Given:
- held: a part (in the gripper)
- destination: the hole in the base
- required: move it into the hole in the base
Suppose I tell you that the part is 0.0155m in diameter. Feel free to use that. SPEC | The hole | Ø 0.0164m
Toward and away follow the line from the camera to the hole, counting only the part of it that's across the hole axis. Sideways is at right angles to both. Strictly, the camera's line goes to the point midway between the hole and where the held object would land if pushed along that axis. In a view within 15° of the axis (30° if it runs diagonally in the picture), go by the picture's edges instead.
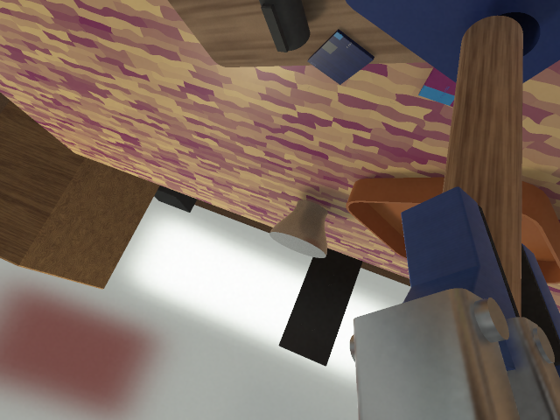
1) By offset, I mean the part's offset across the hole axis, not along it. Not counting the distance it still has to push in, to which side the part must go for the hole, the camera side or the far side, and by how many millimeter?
To the far side, 3 mm.
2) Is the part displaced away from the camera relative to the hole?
No
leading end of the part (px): (491, 41)
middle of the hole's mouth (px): (506, 38)
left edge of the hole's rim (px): (475, 43)
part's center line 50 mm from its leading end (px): (481, 180)
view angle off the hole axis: 35 degrees
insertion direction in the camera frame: [0.30, -0.83, 0.47]
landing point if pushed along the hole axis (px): (491, 31)
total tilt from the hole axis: 0 degrees
